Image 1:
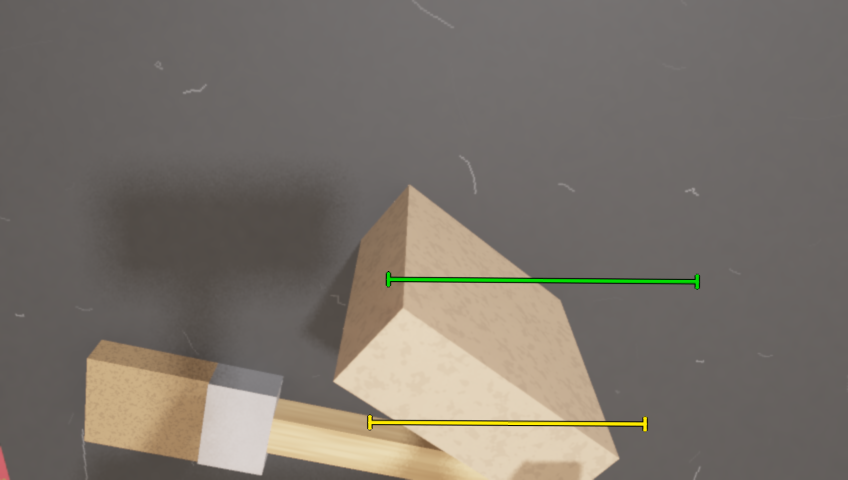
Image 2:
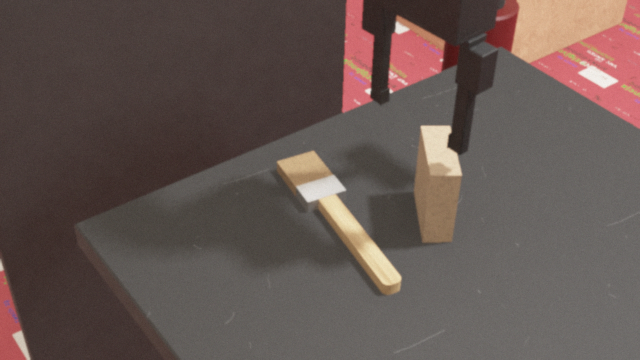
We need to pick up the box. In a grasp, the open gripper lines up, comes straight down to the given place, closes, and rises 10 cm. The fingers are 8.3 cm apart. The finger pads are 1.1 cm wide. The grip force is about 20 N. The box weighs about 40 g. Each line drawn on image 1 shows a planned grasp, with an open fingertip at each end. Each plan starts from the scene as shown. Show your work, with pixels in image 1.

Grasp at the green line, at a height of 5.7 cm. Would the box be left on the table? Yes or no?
Open fingertips: (388, 279) and (697, 281)
Way in: a finger hits the box at (383, 344).
Answer: Yes

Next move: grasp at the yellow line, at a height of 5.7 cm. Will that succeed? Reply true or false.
Open fingertips: (369, 422) and (645, 424)
Way in: clear.
The fingers overlap it by 2.3 cm from their tips.
They meet a corner or a slope.
That's too steep for friction to hold.
Answer: false
